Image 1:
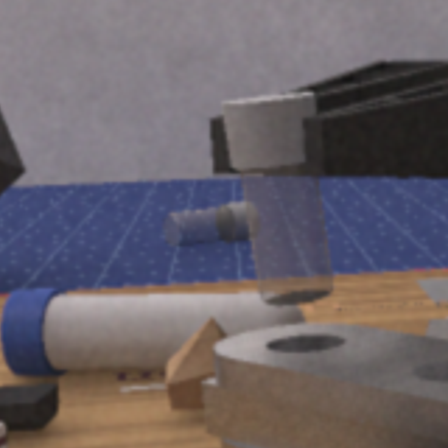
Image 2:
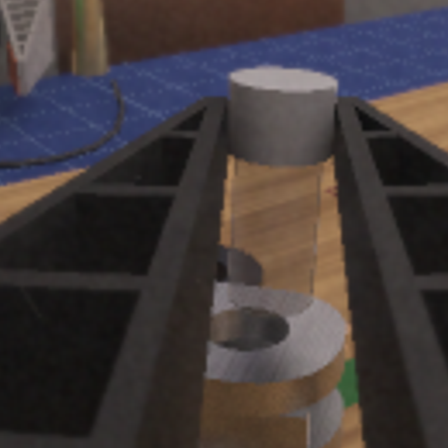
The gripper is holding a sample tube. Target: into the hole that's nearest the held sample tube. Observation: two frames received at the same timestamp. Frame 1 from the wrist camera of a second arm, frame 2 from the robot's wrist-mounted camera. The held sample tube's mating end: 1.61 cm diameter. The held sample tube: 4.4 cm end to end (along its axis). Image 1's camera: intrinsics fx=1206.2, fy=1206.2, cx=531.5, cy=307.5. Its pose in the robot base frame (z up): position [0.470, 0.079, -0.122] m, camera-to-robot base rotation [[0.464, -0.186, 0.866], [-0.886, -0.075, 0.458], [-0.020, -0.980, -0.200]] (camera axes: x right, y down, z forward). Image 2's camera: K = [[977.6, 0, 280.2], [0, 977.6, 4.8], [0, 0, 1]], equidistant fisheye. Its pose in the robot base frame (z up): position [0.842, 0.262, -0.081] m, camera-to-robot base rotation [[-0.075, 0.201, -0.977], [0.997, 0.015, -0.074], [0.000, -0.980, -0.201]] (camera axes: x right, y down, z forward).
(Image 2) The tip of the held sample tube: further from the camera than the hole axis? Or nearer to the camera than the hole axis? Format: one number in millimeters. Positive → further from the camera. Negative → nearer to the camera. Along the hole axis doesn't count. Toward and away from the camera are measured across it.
-5.1
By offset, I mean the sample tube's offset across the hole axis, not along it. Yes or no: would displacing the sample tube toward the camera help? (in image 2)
No
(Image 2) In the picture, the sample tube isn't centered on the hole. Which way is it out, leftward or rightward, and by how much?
Rightward, 4.6 mm
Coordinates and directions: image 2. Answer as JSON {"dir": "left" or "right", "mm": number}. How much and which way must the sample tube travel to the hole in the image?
{"dir": "left", "mm": 4.6}
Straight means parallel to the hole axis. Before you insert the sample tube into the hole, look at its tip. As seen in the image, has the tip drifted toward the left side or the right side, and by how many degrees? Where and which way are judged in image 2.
The left side, 3 degrees
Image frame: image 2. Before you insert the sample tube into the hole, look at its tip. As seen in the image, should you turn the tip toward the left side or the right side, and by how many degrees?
The right side, 3 degrees
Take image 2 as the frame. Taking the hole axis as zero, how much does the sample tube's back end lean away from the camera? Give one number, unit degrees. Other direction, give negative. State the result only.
4
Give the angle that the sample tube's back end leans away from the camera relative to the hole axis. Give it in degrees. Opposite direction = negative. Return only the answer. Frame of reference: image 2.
4
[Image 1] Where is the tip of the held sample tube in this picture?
(298, 297)
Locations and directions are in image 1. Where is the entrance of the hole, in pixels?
(305, 343)
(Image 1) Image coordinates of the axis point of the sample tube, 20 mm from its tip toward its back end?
(284, 208)
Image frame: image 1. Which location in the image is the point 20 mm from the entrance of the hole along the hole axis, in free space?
(300, 252)
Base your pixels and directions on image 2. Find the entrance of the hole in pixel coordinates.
(246, 328)
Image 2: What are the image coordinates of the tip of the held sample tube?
(269, 301)
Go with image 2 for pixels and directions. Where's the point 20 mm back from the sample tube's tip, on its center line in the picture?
(275, 204)
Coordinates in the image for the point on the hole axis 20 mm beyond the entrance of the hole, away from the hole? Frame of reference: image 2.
(245, 238)
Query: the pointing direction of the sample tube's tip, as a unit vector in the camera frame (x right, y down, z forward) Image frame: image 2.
[-0.06, 0.99, 0.13]
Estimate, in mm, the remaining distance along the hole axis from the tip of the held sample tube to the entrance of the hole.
8.9 mm
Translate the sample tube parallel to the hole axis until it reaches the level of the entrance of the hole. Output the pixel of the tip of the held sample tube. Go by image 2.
(270, 341)
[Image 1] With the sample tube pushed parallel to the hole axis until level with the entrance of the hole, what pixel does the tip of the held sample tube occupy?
(300, 336)
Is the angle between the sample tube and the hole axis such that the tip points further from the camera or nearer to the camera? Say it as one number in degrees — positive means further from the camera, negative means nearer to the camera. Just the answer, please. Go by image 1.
1
